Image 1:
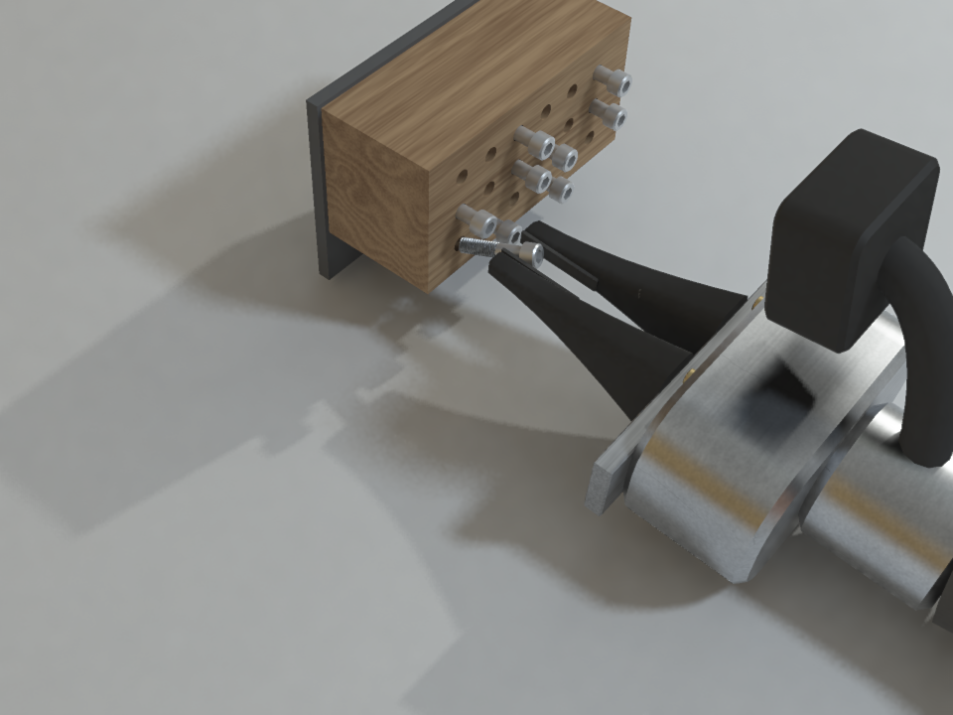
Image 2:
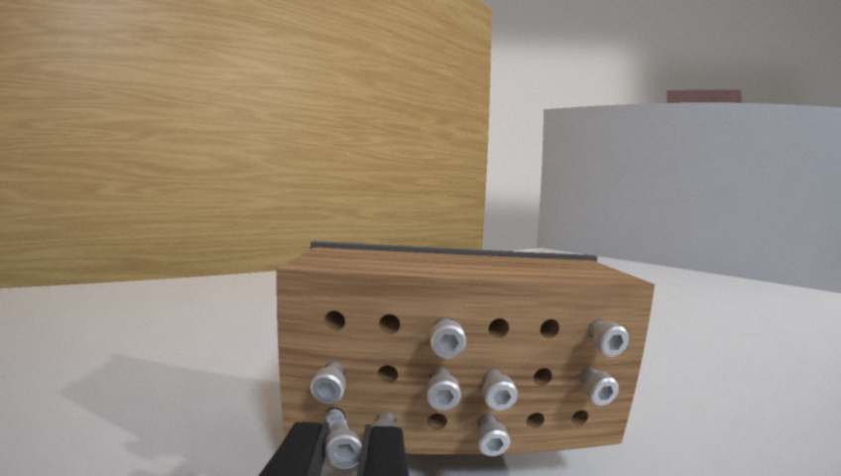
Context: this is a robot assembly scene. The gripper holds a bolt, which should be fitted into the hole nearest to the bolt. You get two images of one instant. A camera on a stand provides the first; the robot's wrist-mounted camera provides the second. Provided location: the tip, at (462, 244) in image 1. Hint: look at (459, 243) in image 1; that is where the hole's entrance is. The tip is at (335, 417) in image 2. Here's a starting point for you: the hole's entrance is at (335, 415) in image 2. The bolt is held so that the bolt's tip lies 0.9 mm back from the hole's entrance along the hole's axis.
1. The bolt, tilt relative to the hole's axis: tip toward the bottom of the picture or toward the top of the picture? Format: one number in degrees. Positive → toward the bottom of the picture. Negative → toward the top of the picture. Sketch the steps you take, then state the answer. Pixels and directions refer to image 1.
Tip at (462, 244)
20 mm back along its center line: (520, 253)
If it were straight, that would be at (513, 275)
The difference has a component of 22.4 px toward the top of the picture
At about 3.33 px/mm, that's 22.4 / 3.33 = 6.7 mm
Its rear end leans asin(6.7 / 20) = 20° that way, so its tip points toward the bottom of the picture
=> 20
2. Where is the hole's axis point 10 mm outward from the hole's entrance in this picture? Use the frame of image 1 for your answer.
(485, 258)
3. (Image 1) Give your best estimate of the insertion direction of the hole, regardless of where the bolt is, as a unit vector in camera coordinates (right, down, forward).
[-0.77, -0.50, 0.40]
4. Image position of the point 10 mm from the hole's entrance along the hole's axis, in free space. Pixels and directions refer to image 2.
(328, 435)
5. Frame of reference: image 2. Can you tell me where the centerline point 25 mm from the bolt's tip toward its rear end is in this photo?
(344, 451)
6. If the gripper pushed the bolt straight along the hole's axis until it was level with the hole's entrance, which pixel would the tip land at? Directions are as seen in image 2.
(335, 415)
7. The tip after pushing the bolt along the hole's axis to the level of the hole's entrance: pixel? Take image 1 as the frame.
(459, 243)
